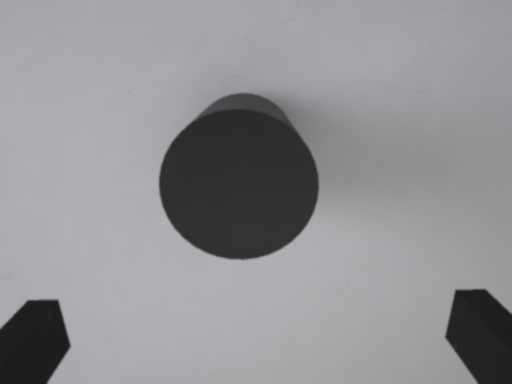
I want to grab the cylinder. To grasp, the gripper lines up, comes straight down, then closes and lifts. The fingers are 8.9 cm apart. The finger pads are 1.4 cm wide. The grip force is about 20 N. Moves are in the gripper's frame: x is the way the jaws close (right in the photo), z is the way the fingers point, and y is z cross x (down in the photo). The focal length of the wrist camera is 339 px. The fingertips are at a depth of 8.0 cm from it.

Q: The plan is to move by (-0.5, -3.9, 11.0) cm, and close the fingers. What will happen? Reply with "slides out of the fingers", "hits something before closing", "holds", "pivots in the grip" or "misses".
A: slides out of the fingers

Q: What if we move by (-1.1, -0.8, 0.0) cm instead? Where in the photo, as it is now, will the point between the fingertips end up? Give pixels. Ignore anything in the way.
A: (209, 287)

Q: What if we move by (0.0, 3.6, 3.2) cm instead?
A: (258, 333)

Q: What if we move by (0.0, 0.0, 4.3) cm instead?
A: (255, 230)

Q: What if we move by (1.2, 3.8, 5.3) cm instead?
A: (285, 301)
